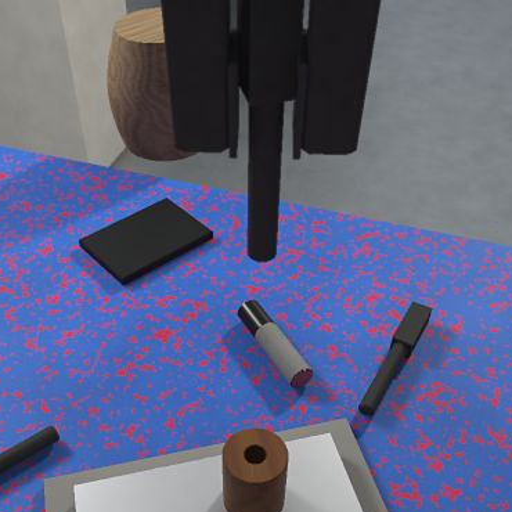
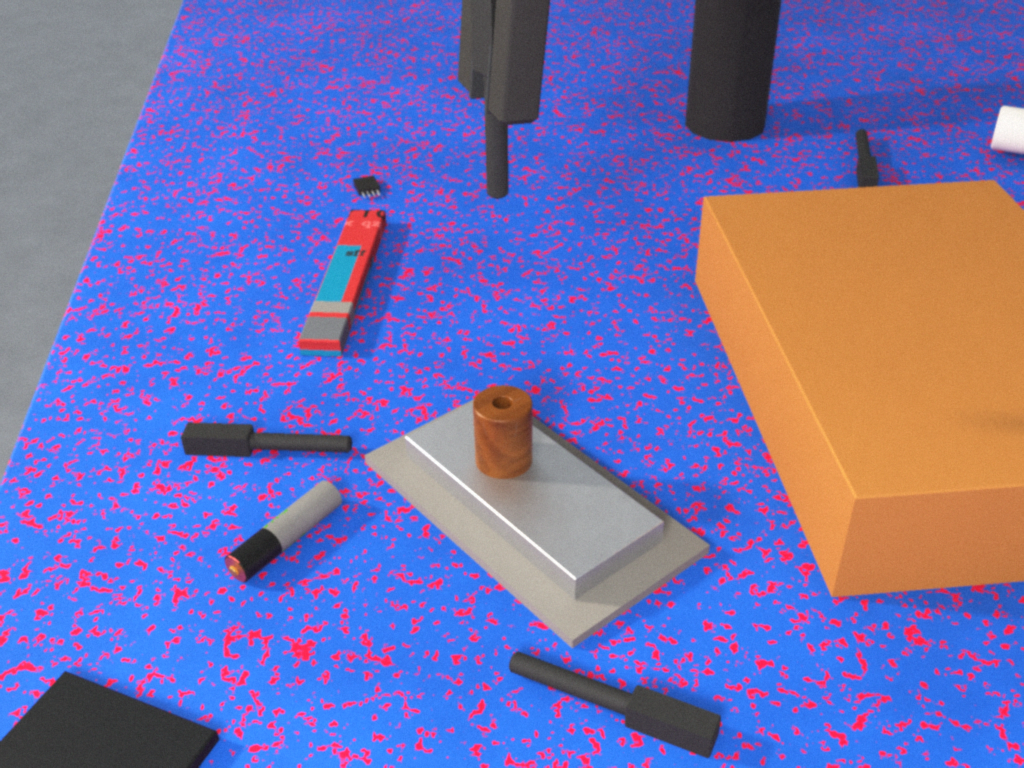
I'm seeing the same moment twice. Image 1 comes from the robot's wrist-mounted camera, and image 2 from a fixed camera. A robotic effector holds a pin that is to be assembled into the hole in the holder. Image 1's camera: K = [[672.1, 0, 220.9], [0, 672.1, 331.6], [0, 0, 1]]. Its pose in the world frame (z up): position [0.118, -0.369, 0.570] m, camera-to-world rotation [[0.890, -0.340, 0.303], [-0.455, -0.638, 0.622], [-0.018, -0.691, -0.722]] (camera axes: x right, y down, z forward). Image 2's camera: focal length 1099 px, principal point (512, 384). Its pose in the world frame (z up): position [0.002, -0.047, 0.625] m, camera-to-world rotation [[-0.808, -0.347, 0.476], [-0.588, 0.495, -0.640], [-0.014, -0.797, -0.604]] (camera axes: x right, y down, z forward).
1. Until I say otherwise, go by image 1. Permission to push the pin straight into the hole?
Yes. It's lined up and straight, so push it straight in.
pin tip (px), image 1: (261, 255)
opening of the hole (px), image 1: (255, 454)
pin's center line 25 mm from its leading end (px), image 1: (265, 151)
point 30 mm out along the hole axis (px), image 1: (257, 390)
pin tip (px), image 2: (497, 194)
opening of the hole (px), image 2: (502, 402)
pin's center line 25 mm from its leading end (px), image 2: (496, 112)
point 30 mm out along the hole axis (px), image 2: (500, 327)
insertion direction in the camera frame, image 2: [0.01, 0.80, 0.60]
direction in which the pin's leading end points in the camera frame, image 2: [0.01, 0.80, 0.60]
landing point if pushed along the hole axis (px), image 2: (502, 402)
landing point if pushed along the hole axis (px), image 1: (255, 454)
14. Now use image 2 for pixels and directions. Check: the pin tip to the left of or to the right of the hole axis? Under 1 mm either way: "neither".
neither
